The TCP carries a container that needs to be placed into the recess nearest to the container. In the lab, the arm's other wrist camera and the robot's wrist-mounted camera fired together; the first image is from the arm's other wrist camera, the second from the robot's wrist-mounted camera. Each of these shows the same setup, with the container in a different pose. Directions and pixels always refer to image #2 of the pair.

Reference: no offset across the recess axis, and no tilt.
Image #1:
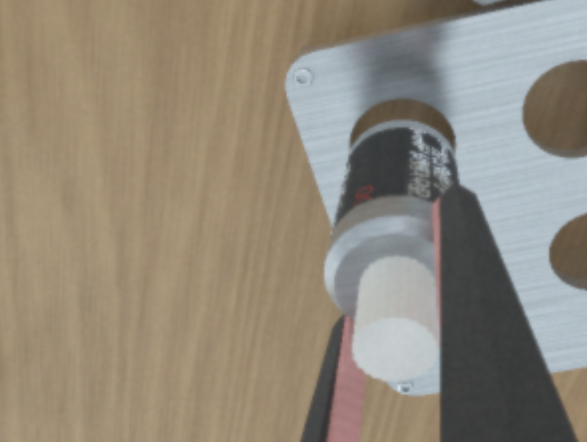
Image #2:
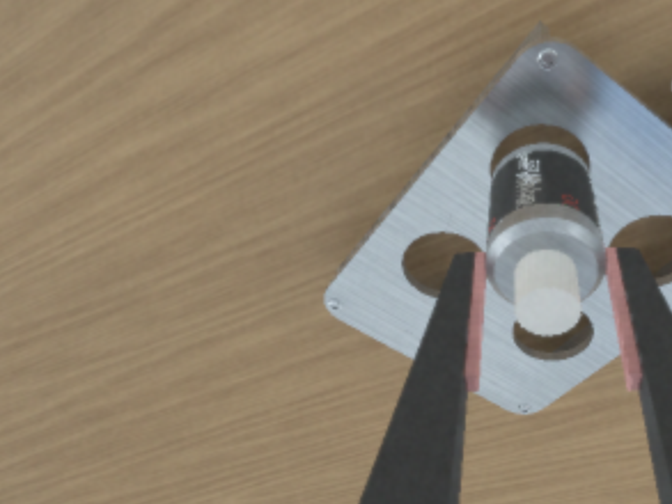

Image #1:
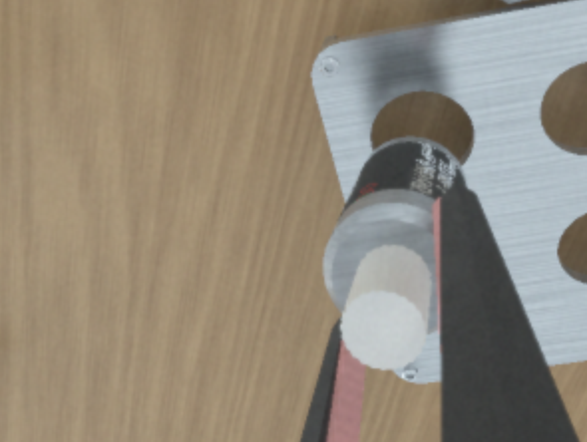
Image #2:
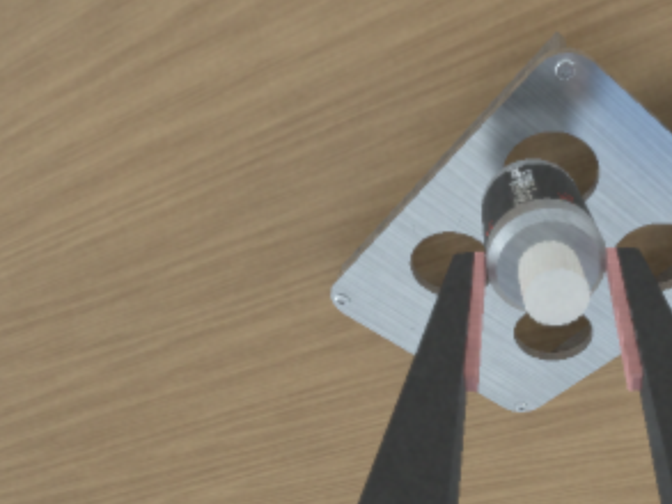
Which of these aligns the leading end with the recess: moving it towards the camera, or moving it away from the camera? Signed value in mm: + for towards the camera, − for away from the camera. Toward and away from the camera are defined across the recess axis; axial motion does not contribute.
1.2
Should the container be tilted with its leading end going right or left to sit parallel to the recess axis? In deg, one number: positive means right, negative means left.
6
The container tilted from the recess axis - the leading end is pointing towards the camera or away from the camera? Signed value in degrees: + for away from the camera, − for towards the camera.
10
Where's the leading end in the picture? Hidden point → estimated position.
[529, 203]
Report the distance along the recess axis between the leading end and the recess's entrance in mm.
11.7 mm

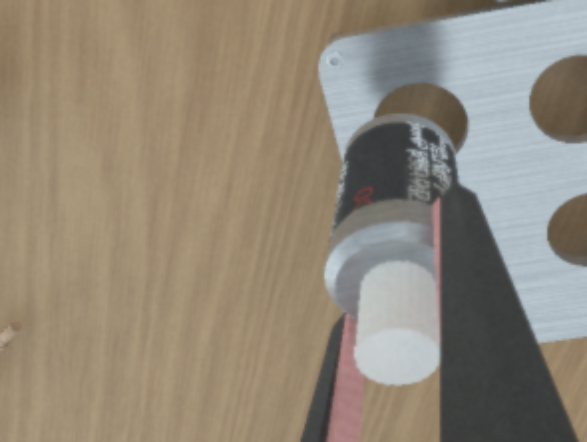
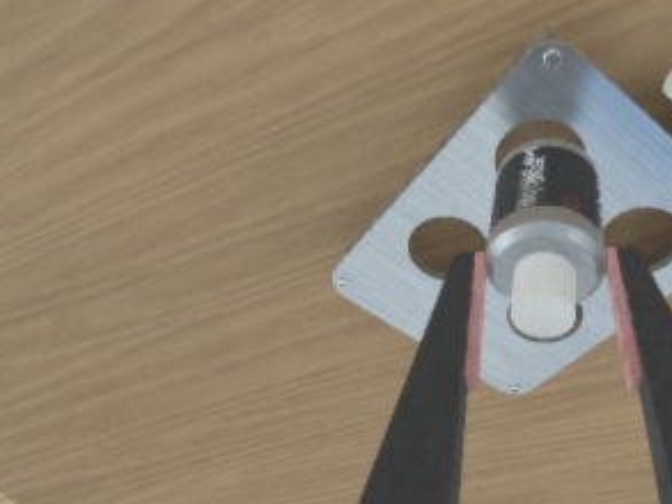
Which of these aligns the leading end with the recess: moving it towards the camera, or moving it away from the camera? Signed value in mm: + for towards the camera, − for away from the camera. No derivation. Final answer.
-6.9
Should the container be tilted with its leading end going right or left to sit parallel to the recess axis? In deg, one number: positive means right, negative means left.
-4
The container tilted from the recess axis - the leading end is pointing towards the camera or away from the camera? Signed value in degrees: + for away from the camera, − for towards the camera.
-4
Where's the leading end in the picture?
[547, 178]
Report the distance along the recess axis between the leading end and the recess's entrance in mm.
22.1 mm

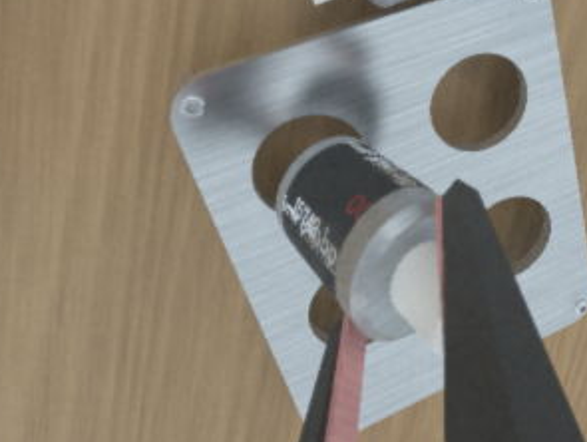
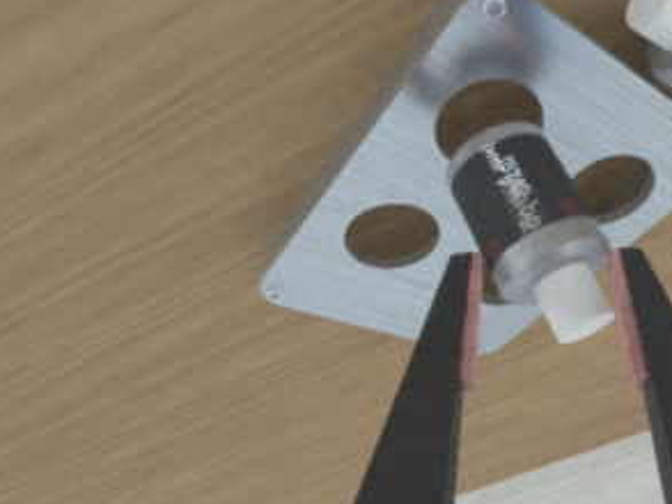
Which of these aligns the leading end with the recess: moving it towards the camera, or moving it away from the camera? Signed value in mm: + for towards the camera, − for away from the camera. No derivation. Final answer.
3.7
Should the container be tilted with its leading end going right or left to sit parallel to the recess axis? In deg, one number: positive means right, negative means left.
10
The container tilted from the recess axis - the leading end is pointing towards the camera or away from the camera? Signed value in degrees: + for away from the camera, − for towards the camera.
-16
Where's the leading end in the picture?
[492, 154]
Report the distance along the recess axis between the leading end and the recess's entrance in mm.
5.3 mm

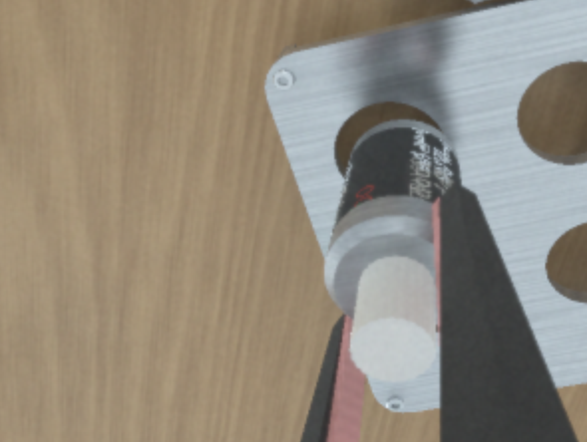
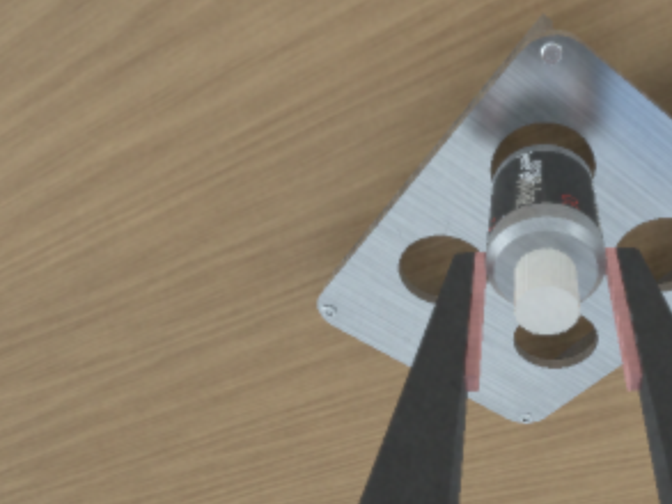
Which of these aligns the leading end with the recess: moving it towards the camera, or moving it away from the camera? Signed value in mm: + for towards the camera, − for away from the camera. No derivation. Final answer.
4.1
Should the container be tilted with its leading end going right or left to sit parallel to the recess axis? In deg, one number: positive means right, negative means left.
-1
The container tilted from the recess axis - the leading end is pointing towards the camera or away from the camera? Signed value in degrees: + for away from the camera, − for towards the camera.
1
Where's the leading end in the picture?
[542, 186]
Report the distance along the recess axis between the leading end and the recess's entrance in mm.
0.7 mm
